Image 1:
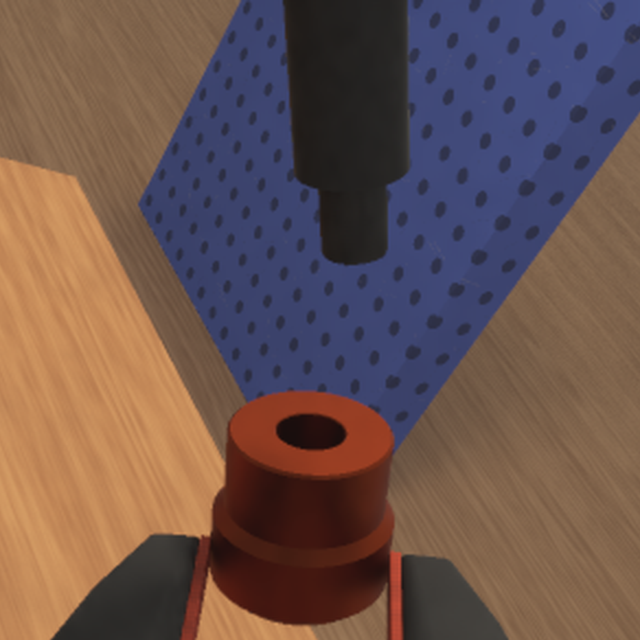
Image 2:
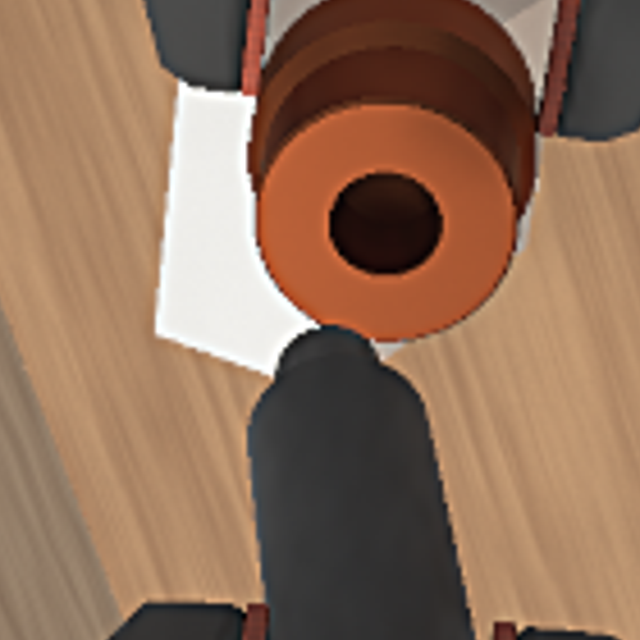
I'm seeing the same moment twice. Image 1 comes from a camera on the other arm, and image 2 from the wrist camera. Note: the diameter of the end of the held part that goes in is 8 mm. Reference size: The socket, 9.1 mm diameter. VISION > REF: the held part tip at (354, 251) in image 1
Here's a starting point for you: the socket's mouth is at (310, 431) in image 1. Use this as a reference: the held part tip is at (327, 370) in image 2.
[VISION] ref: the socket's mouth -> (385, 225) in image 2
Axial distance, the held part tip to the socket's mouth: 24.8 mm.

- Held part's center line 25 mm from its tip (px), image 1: (346, 34)
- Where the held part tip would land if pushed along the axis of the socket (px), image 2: (344, 228)
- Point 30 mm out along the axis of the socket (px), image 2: (368, 400)
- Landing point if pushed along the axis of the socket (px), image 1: (336, 430)

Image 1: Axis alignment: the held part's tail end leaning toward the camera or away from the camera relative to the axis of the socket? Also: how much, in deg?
Toward, 1 degree
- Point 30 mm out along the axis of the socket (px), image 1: (331, 209)
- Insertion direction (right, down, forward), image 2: [0.08, -0.57, 0.82]
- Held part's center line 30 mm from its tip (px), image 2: (362, 584)

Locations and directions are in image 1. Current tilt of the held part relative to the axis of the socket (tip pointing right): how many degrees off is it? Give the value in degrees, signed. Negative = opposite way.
+8
